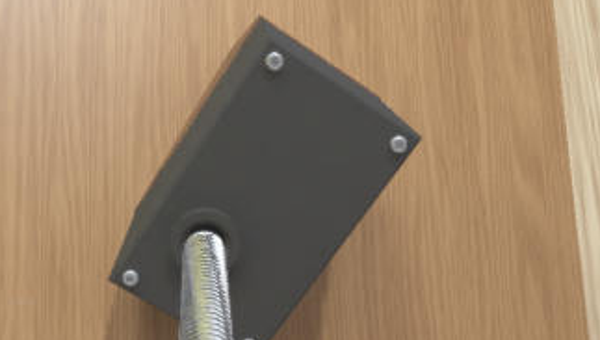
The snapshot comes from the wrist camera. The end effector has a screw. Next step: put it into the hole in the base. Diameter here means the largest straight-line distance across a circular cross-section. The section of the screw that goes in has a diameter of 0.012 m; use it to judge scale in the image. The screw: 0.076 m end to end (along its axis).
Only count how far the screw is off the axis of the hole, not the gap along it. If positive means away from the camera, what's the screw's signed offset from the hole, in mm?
-5.0 mm

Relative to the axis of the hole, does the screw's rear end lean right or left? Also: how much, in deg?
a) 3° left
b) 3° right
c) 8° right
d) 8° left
b

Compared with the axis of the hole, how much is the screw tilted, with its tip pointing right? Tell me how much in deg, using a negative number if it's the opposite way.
-3

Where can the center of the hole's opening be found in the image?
x=205, y=244

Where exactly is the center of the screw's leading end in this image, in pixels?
x=204, y=249

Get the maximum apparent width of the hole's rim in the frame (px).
41

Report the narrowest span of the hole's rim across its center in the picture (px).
37

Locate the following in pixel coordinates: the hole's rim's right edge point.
x=225, y=246

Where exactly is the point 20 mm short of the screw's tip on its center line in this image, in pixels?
x=204, y=280

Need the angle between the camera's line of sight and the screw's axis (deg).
23

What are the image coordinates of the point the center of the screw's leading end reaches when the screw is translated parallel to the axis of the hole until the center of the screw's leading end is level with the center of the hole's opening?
x=206, y=229
